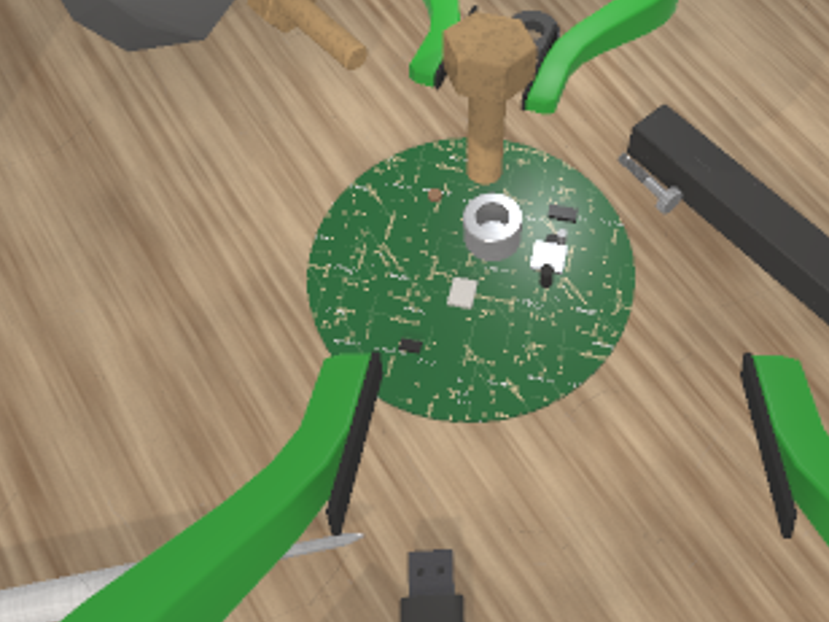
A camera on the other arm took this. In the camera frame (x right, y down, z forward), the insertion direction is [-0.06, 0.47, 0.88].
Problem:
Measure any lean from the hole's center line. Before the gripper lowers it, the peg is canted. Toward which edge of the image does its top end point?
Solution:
Right

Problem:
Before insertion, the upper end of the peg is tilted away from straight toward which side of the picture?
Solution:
Right

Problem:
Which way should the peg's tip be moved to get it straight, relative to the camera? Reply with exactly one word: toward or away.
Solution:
away

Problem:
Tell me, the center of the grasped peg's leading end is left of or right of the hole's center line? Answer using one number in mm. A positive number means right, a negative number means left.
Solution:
-3

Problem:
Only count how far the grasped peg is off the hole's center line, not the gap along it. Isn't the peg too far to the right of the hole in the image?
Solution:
No

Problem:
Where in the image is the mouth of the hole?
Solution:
(492, 216)

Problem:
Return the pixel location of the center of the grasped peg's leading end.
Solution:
(484, 174)

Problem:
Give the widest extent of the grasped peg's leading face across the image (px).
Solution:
28

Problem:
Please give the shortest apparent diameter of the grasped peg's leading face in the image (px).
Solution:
20

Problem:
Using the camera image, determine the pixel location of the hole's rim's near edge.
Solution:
(492, 231)

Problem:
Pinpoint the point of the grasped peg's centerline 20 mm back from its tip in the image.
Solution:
(486, 122)

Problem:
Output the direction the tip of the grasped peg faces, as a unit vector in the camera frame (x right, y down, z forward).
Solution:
[-0.09, 0.61, 0.78]

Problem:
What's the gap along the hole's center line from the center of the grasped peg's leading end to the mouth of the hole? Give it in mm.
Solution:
19 mm

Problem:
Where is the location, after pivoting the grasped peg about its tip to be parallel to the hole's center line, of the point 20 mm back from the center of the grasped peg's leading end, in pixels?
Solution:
(483, 131)
